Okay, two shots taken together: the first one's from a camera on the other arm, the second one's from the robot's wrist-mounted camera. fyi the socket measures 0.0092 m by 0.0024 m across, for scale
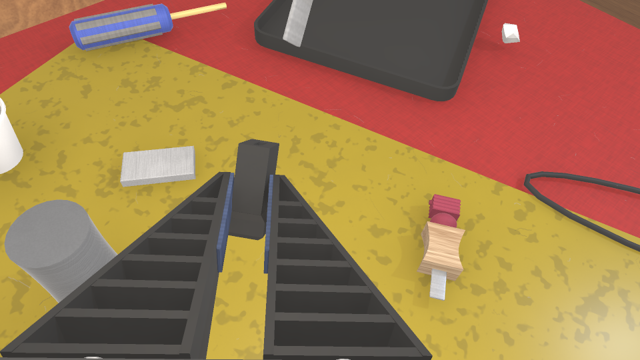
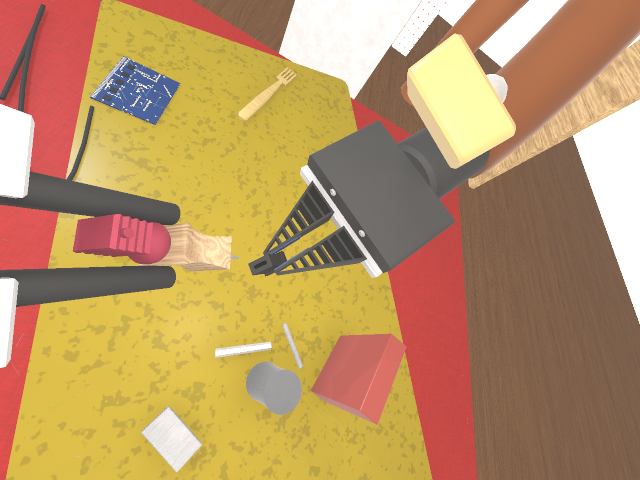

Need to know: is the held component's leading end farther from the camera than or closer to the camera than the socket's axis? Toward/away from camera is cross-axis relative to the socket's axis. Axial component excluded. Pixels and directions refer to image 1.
closer

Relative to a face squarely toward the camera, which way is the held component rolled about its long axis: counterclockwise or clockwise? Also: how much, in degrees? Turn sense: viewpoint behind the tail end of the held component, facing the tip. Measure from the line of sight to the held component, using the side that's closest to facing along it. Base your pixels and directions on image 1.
31° clockwise

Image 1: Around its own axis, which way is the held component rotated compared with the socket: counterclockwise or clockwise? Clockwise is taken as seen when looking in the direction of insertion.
clockwise

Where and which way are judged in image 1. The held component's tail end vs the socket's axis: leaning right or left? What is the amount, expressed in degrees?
8° right

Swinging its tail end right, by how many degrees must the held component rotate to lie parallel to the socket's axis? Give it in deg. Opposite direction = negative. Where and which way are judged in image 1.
-8

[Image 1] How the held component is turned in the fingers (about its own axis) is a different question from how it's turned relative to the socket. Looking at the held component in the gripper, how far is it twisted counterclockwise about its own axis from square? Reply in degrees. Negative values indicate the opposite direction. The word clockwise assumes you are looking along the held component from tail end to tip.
6

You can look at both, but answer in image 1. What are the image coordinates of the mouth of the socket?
[260, 143]

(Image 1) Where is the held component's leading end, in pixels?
[291, 43]

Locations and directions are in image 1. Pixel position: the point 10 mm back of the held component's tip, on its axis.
[302, 3]

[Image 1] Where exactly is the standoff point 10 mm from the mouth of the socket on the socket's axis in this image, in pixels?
[265, 105]

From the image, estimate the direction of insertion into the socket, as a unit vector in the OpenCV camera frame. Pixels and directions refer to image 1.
[-0.15, 0.97, 0.18]

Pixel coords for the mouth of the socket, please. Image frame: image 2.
[260, 264]

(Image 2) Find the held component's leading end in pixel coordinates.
[232, 257]

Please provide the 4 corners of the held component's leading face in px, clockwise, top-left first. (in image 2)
[226, 257], [239, 256], [239, 258], [226, 259]

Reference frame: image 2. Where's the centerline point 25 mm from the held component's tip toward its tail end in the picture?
[196, 251]

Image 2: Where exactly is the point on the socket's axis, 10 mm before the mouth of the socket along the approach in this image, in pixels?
[251, 265]

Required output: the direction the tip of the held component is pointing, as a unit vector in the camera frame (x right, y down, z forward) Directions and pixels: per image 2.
[0.31, 0.18, 0.93]

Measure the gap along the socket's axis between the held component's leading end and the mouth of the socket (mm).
26.5

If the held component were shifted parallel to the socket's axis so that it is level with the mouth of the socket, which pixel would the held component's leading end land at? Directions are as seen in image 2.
[257, 257]

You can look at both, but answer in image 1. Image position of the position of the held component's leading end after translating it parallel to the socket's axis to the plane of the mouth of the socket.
[277, 146]
